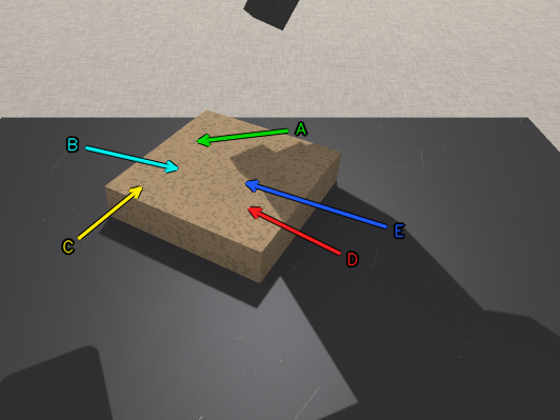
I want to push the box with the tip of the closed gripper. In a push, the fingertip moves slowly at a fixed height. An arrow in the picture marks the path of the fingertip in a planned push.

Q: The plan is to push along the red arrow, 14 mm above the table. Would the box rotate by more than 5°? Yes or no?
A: Yes
